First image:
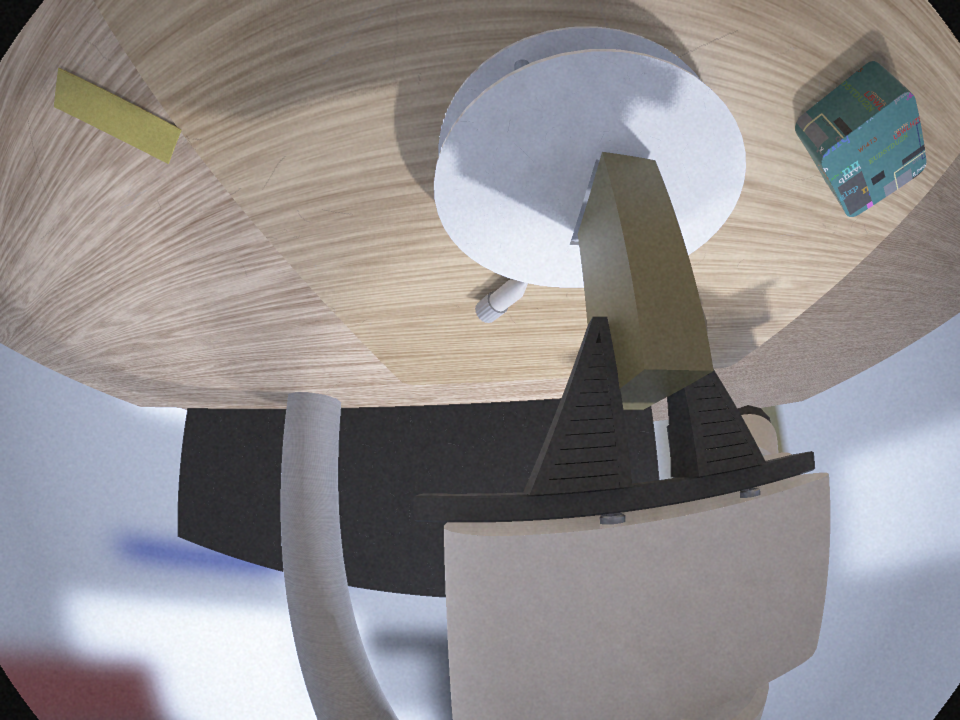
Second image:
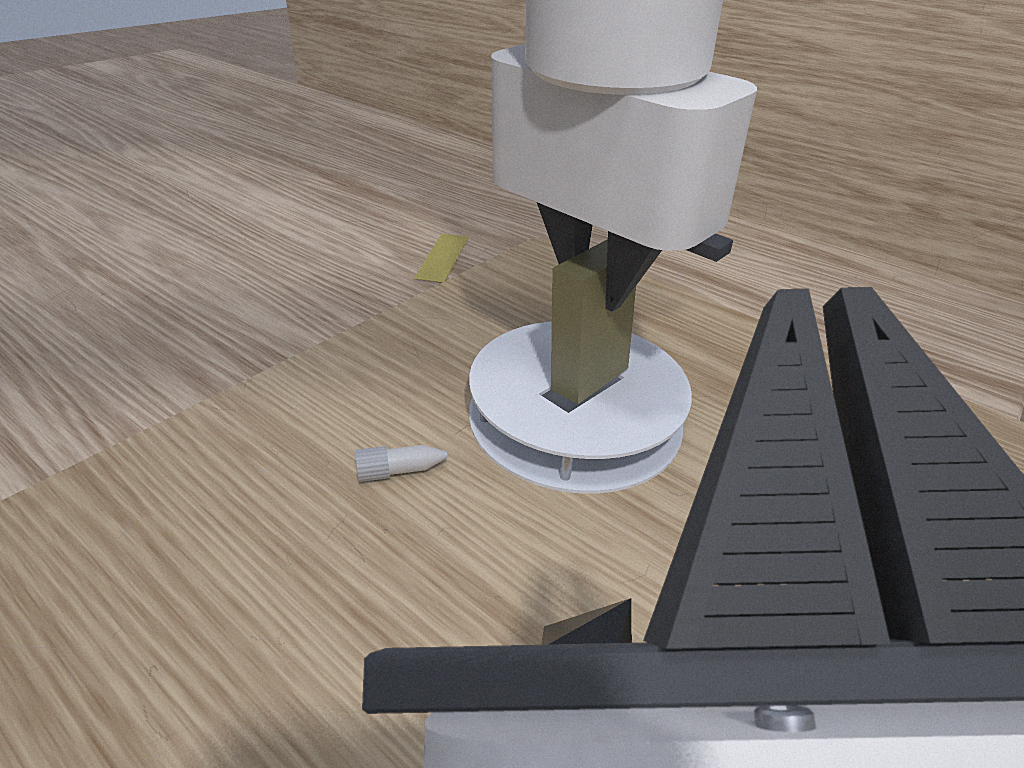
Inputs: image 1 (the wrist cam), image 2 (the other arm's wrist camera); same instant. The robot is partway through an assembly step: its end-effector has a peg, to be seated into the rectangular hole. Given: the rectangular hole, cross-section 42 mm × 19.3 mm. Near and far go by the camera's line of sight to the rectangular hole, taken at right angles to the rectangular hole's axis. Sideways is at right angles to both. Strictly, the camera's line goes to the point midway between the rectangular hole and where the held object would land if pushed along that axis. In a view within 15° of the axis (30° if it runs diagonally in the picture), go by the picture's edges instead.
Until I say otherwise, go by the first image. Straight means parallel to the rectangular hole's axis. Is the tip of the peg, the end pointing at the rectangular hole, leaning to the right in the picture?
Yes

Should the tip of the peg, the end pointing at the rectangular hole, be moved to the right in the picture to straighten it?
No

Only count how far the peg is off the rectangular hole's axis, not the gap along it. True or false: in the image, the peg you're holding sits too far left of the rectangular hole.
False

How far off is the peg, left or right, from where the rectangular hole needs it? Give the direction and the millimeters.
3 mm right

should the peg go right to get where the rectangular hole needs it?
no

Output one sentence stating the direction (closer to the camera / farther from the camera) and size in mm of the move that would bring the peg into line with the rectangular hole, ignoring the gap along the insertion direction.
Move it 5 mm farther from the camera.

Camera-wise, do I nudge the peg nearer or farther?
farther

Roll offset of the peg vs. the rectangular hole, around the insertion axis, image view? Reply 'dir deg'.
ccw 1.8

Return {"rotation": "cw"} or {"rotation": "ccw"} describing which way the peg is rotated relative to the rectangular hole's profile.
{"rotation": "ccw"}

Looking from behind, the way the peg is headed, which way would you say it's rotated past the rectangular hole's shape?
Counterclockwise.
